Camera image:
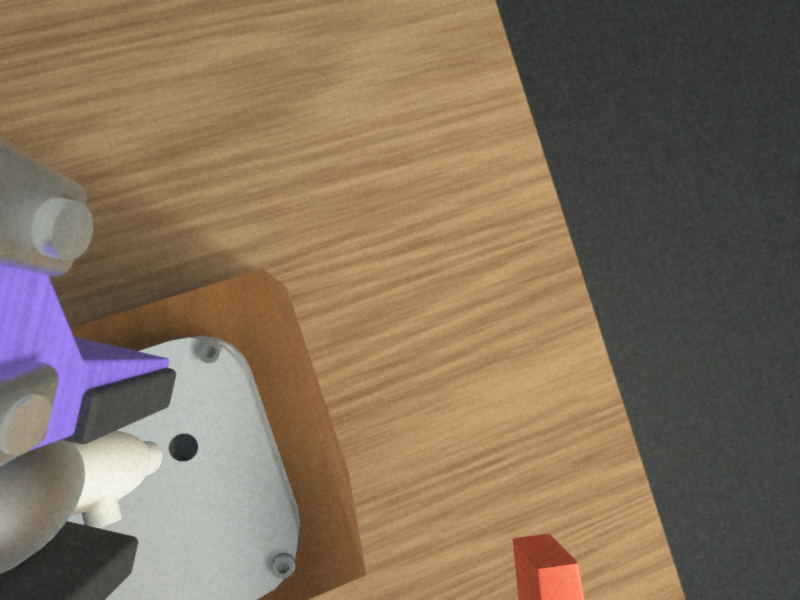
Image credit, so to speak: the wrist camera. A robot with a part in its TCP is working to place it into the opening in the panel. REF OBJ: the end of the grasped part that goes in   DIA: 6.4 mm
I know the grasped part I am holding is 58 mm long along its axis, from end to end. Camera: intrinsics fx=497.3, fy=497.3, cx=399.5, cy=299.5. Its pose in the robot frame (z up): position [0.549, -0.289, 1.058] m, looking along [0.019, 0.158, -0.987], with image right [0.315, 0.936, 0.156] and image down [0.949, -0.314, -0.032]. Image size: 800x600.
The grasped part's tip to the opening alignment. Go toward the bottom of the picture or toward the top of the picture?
down
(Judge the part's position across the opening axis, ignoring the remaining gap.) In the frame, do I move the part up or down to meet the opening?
down
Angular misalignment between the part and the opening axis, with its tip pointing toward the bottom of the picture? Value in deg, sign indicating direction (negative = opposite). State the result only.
11.0
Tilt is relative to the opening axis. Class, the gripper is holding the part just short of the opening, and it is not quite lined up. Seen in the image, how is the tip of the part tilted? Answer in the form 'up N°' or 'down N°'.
down 11.0°
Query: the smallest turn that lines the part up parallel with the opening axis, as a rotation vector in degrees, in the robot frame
[0, 12, 0]
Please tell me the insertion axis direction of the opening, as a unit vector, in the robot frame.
[0.00, 0.00, -1.00]
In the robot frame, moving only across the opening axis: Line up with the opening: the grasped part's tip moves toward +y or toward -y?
-y
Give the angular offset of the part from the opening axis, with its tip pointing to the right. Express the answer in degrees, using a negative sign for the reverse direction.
4.0
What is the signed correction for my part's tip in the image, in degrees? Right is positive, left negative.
-4.0°
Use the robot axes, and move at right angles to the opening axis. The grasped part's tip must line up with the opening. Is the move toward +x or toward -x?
+x
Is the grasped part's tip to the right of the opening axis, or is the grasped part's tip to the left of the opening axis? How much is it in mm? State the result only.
1 mm left
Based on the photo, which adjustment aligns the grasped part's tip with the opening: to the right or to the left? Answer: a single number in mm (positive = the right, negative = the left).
1
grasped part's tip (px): [145, 458]
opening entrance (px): [183, 447]
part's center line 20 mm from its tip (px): [91, 469]
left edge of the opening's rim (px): [168, 448]
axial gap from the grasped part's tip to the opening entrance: 25 mm
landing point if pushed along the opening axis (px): [181, 429]
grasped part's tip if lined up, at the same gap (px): [148, 481]
